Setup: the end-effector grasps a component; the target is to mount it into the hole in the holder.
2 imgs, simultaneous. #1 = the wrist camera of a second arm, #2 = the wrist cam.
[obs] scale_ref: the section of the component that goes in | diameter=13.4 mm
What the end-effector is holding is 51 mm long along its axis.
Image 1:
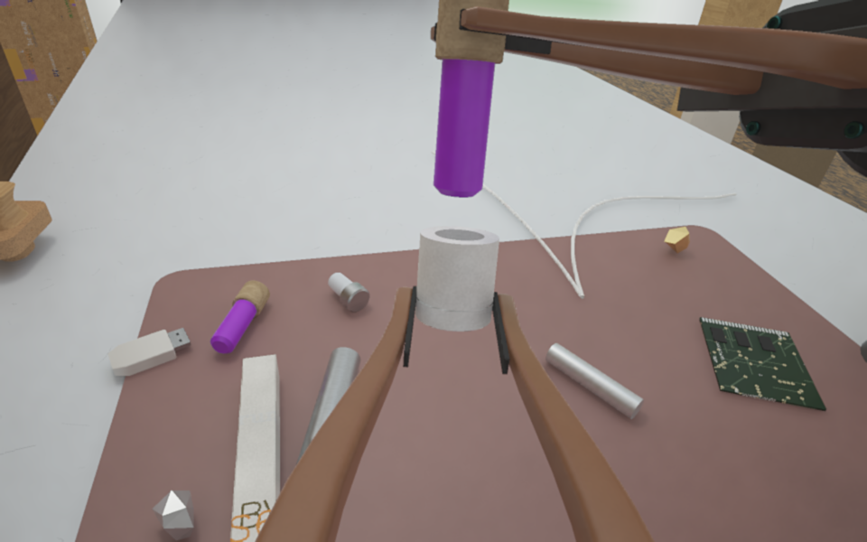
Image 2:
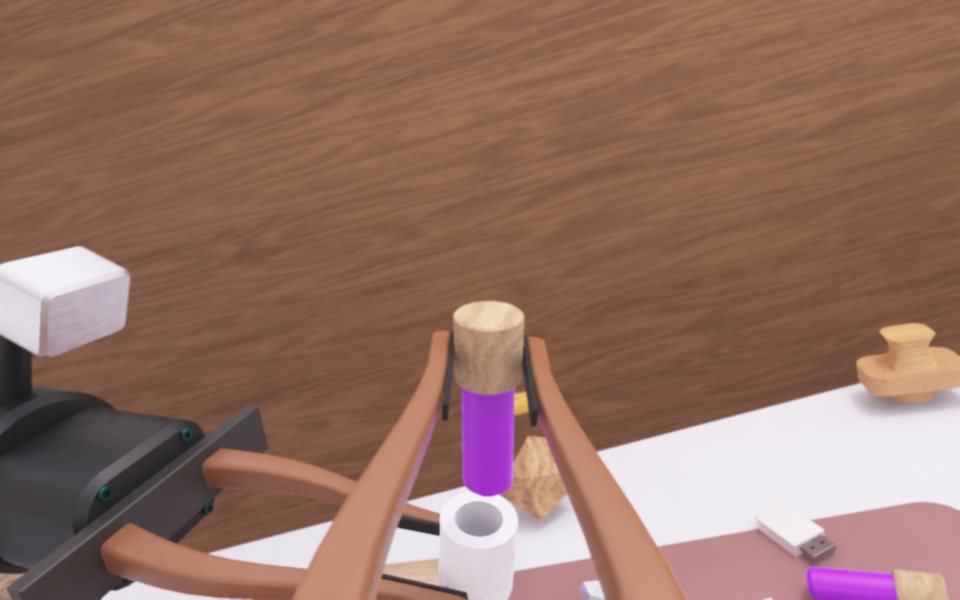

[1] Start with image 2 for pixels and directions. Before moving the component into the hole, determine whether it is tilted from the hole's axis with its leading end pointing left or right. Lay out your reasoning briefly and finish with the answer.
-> Leading end at (487, 485)
50 mm back along its center line: (488, 317)
If it were straight, that would be at (497, 318)
The difference has a component of 8.9 px left
At about 4.17 px/mm, that's 8.9 / 4.17 = 2.1 mm
Its tail end leans asin(2.1 / 50) = 2° that way, so its leading end points right
Final answer: Right
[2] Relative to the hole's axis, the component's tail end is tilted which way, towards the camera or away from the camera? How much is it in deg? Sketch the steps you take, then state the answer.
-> Leading end at (487, 485)
50 mm back along its center line: (488, 317)
If it were straight, that would be at (497, 318)
The difference has a component of 0.4 px away from the camera
At about 1.73 px/mm, that's 0.4 / 1.73 = 0.2 mm
Its tail end leans asin(0.2 / 50) = 0° that way
Final answer: 0°
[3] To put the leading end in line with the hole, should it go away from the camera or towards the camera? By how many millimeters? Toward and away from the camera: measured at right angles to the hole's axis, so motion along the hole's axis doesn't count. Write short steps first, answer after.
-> Image 2: leading end at (487, 485), hole at (478, 518)
Image 1: leading end at (457, 194), hole at (459, 234)
Let g be the gap along the axis, d the offset away from image 2's camera, and s the offset to the right in image 2
s ≈ 1.9 mm
In image 2 it looks 8.5 mm out along the axis: 0.73 g + 0.68 d - 0.01 s = 8.5
In image 1 it looks 10.8 mm out along the axis: 0.98 g - 0.07 d + 0.21 s = 10.8
Solving: g = 10.7 mm, d = 1.1 mm
Final answer: 1.1 mm towards
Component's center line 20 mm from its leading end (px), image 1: (463, 117)
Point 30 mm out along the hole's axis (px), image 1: (468, 120)
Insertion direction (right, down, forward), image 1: [-0.07, 0.96, 0.28]
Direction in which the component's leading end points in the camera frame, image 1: [-0.07, 0.95, 0.32]
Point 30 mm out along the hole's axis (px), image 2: (483, 427)
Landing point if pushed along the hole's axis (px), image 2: (485, 516)
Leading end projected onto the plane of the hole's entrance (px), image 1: (454, 233)
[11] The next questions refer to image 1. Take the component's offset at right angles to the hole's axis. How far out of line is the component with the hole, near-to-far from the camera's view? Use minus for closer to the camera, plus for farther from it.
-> +1.5 mm
